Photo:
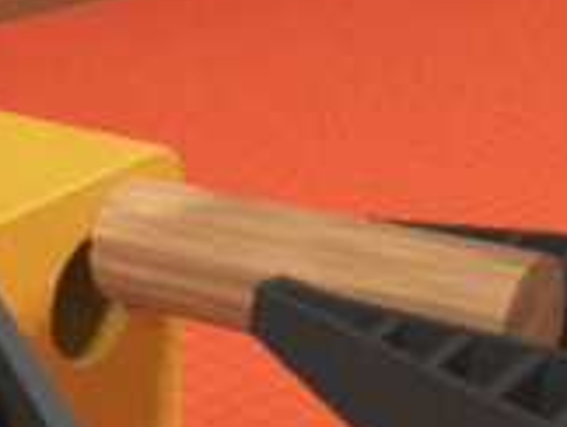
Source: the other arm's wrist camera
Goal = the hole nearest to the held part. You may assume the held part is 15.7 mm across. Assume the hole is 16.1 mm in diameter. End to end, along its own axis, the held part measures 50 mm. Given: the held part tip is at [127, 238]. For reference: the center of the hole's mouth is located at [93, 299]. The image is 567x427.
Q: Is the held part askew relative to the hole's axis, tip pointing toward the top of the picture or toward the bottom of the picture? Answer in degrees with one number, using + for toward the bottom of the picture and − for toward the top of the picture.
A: 2.0

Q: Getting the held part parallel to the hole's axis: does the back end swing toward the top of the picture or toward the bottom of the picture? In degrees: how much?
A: down, 2.0°

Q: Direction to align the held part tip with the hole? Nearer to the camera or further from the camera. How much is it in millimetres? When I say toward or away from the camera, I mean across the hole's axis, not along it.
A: nearer, 2.9 mm

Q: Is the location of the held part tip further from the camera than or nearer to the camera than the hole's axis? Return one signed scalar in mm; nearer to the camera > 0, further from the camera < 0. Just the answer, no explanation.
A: -2.9

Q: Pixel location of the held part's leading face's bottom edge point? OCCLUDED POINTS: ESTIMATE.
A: [112, 299]

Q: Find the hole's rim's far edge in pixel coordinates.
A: [127, 307]

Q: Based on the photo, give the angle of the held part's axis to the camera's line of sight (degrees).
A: 56.9°

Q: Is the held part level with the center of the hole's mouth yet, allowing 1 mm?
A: yes

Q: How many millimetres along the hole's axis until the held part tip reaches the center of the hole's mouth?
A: 0.5 mm

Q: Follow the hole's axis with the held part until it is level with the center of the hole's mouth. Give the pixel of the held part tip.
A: [124, 237]

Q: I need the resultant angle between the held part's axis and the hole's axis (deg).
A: 2.3°
